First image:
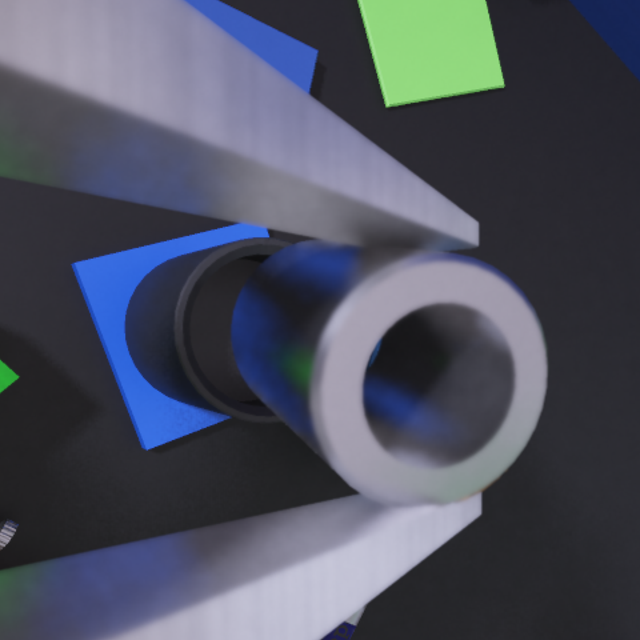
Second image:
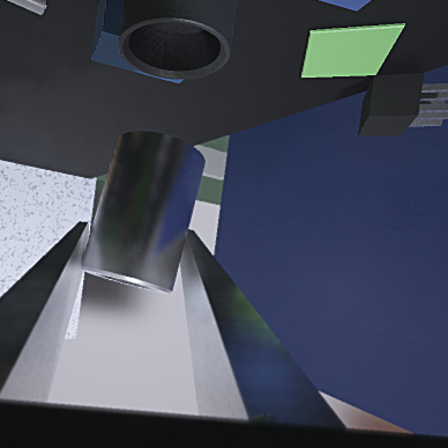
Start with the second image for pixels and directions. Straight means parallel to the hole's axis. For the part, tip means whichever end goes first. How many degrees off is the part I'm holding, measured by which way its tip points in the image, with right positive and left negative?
8°
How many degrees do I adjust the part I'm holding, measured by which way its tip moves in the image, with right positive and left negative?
-8°
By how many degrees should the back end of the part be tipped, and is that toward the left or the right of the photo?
8°, toward the right.
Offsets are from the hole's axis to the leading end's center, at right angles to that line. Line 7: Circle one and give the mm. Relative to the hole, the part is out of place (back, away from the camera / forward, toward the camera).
Forward, toward the camera, 5 mm
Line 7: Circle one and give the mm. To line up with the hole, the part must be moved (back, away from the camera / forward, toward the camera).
Back, away from the camera, 5 mm
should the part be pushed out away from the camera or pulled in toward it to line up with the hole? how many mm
pushed out away from the camera, 5 mm
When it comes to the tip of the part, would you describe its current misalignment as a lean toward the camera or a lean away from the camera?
Away
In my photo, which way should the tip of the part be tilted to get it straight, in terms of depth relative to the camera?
Toward the camera
